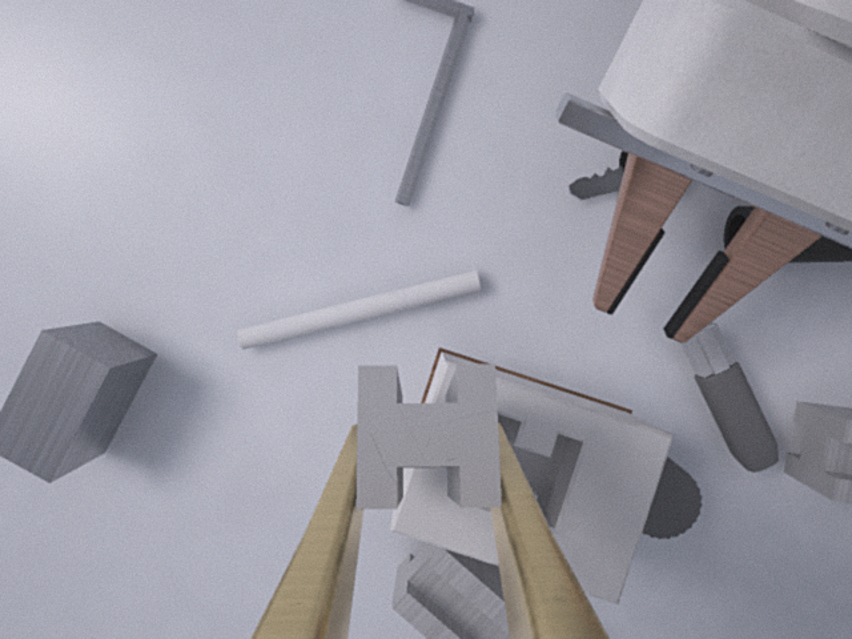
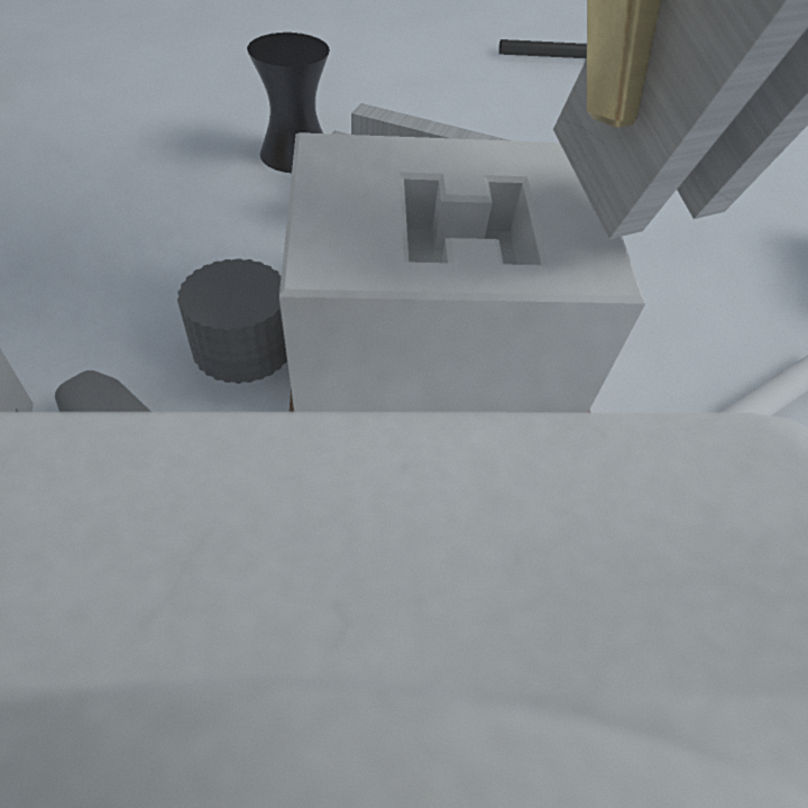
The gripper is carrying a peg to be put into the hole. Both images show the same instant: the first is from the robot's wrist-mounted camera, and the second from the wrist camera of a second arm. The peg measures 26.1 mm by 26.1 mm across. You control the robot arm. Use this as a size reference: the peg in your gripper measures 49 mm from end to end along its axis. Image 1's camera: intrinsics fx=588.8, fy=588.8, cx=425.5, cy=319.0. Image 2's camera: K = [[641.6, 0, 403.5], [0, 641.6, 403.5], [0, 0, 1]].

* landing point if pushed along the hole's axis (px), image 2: (616, 223)
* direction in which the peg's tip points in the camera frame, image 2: [-0.14, 0.35, 0.93]
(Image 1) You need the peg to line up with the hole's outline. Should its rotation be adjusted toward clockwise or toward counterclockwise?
It should be adjusted toward clockwise.
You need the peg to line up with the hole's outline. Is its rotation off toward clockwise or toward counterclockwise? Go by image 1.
It's off toward counterclockwise.
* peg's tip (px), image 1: (424, 445)
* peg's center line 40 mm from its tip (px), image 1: (427, 437)
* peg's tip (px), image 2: (638, 170)
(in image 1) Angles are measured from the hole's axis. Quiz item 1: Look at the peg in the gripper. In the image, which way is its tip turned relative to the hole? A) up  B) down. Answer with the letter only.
B
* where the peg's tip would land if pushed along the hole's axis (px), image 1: (424, 435)
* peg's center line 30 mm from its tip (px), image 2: (733, 33)
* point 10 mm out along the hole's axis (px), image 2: (477, 174)
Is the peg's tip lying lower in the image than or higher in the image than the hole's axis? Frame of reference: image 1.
higher
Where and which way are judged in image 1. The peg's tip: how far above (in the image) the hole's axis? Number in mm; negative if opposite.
10.5
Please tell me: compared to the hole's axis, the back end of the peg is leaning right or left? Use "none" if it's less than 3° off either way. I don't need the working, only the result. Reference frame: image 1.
none
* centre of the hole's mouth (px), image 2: (470, 216)
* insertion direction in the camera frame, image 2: [-0.06, 0.57, 0.82]
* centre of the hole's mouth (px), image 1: (526, 472)
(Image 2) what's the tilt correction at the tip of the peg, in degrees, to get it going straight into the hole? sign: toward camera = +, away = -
+12°
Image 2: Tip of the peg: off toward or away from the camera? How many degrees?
Away, 12°
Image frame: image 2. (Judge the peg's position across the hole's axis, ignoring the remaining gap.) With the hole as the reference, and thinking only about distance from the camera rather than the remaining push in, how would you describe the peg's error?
Further from the camera than the target
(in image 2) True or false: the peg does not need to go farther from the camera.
True
